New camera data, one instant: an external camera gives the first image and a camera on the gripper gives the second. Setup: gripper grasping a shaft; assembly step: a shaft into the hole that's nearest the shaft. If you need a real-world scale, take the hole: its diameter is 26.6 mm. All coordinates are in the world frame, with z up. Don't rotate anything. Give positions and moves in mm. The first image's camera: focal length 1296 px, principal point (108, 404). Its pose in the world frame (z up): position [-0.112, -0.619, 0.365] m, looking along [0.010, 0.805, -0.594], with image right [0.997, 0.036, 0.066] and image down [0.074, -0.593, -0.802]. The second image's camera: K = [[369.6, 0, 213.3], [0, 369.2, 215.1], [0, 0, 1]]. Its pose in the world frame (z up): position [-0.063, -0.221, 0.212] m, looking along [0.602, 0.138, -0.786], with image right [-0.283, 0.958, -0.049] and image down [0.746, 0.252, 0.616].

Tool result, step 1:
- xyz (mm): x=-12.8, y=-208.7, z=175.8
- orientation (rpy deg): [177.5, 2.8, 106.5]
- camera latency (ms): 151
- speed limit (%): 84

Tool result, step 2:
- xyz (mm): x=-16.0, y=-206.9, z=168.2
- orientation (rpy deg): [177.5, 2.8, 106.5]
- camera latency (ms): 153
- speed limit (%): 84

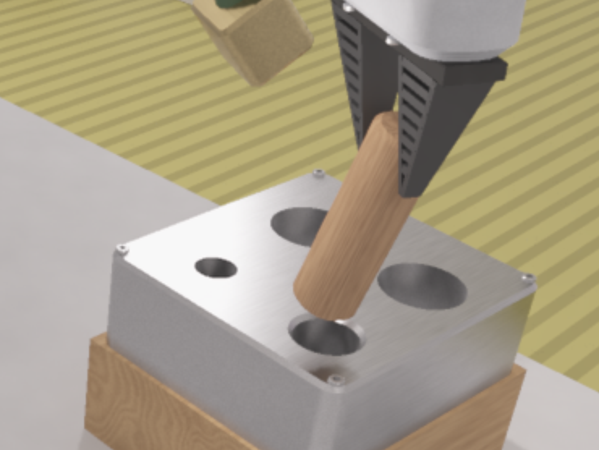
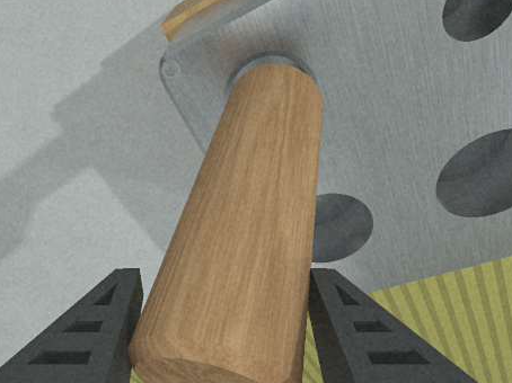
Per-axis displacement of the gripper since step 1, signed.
x=-3.2, y=1.8, z=-7.6

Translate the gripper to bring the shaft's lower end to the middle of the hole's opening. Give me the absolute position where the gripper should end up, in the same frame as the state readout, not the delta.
x=-11.8, y=-205.6, z=152.9

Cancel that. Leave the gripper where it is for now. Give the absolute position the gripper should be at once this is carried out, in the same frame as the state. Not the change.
x=-16.0, y=-206.9, z=168.2
